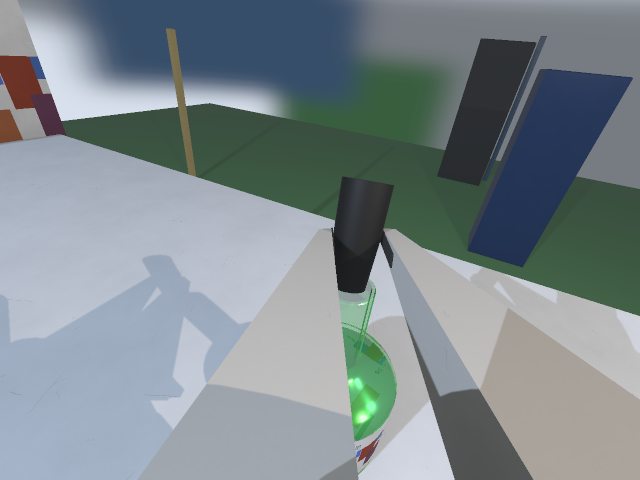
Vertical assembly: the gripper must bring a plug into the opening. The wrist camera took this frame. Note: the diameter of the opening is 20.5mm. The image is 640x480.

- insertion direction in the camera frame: [-0.09, 0.84, 0.54]
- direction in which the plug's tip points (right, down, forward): [-0.16, 0.96, 0.23]
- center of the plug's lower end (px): (346, 285)
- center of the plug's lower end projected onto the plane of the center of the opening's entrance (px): (345, 292)
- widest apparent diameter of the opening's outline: 45 px
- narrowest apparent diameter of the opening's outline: 29 px

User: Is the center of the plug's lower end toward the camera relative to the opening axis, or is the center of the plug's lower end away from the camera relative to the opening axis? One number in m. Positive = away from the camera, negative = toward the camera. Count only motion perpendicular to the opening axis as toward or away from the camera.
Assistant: -0.005

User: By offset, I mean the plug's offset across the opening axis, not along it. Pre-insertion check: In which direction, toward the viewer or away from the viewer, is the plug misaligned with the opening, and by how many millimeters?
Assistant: Toward the viewer, 5 mm
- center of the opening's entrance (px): (349, 285)
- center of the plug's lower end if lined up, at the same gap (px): (351, 278)
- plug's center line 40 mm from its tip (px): (365, 194)
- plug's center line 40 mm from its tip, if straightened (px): (362, 202)

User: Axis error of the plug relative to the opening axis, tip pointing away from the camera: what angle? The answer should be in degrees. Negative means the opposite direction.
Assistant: -19.3

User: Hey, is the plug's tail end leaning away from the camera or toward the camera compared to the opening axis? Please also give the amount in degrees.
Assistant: away, 19.3°
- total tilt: 19.4°
